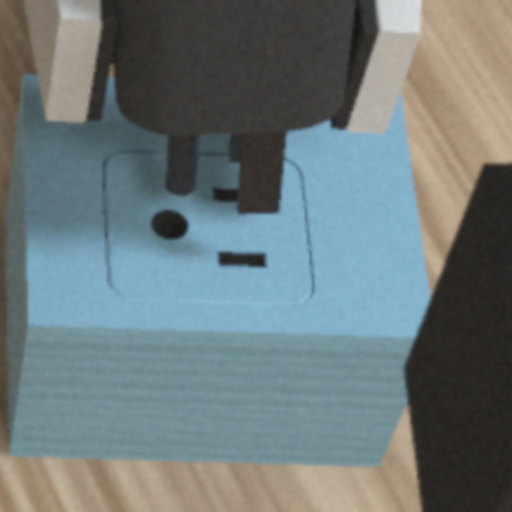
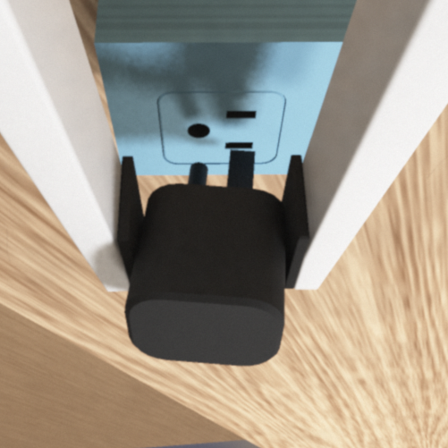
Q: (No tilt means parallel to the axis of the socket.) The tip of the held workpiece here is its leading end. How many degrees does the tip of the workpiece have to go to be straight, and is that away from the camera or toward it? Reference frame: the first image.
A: 11°, away from the camera
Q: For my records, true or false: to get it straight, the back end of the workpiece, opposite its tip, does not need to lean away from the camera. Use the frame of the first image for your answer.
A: True
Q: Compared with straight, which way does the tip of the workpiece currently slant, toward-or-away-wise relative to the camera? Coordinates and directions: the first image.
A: Toward the camera
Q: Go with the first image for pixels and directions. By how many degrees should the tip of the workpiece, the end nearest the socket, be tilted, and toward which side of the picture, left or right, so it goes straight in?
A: 9° to the left
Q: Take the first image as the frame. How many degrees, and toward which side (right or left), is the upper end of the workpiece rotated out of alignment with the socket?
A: 9° to the left
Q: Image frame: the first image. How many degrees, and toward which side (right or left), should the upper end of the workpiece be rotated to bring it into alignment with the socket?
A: 9° to the right
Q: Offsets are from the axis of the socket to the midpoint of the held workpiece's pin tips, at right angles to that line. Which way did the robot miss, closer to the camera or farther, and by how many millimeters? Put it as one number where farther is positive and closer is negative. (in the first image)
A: -2 mm
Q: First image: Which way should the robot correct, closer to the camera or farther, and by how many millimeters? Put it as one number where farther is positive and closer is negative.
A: +2 mm
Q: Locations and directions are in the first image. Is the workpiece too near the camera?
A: Yes
